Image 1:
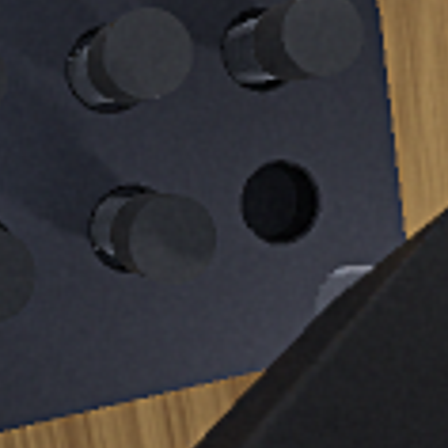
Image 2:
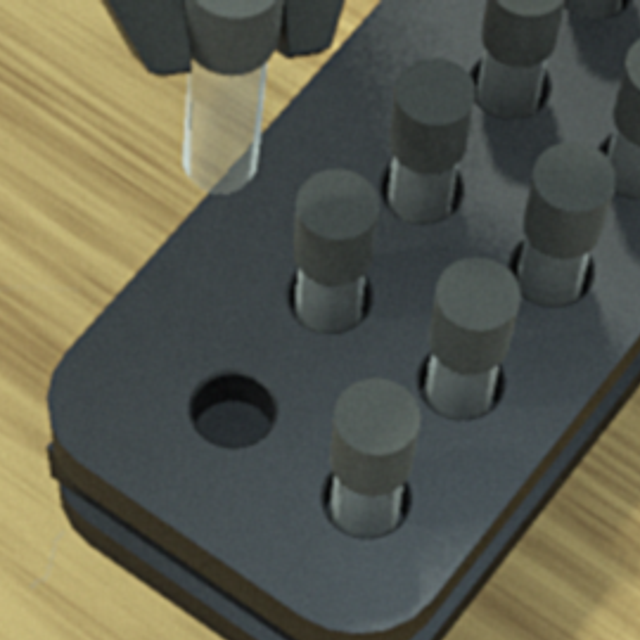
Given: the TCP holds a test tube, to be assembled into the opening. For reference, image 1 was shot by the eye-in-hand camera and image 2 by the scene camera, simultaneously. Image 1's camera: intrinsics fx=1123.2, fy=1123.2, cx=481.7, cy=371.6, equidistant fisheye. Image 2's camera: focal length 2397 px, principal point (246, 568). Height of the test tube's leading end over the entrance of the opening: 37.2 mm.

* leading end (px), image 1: (350, 306)
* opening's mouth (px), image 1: (281, 202)
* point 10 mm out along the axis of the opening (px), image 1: (309, 205)
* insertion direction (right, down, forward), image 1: [-0.50, -0.17, 0.85]
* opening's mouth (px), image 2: (233, 408)
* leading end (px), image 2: (219, 164)
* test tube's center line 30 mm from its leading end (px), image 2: (231, 14)
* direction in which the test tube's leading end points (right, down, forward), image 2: [-0.05, 0.33, 0.94]
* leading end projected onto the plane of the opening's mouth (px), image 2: (218, 332)
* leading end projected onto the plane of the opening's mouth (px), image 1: (236, 272)
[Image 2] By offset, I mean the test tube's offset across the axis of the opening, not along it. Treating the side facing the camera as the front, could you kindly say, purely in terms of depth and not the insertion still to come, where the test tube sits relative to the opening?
Behind it
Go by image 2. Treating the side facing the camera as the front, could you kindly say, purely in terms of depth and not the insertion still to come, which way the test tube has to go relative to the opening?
Toward the front
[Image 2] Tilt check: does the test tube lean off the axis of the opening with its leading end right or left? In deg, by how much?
left, 2 degrees
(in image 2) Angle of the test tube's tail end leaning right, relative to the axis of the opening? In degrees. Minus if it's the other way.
2
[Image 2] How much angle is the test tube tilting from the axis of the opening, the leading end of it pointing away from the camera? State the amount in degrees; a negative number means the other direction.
5
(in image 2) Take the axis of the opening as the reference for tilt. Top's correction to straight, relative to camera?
5° away from the camera.
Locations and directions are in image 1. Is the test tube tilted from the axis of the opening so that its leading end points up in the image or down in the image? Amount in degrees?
down, 5 degrees
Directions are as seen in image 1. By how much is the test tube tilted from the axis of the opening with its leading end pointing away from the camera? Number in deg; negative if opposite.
-1
